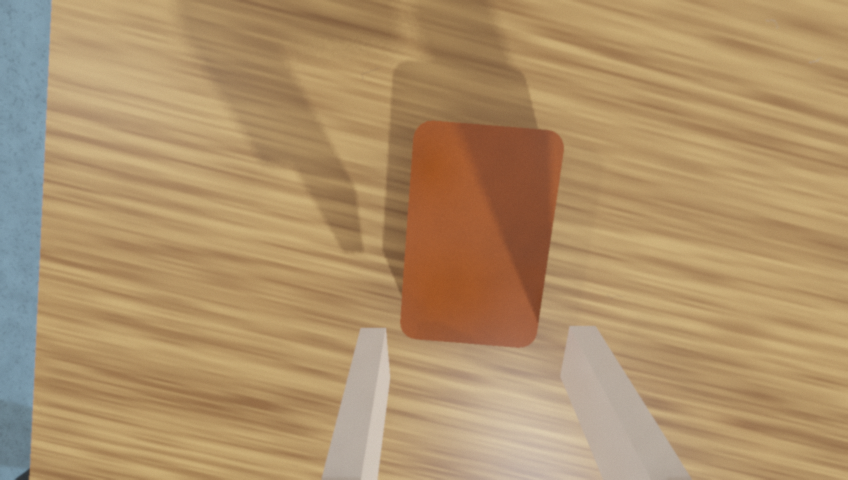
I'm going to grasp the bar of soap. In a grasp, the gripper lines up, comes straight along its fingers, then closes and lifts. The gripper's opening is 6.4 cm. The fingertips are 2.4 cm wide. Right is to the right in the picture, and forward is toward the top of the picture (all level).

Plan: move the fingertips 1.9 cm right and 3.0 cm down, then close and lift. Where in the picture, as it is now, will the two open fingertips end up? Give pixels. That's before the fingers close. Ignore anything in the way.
(437, 318) and (582, 317)

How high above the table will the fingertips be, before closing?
1.1 cm

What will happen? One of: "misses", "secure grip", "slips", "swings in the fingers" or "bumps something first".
bumps something first

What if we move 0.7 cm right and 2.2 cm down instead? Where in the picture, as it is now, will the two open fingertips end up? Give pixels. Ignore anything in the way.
(409, 327) and (561, 325)

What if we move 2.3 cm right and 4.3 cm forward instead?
(452, 236) and (640, 233)

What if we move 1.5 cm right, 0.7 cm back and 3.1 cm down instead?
(430, 333) and (572, 332)

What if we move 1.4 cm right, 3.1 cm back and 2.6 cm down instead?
(426, 387) and (570, 386)
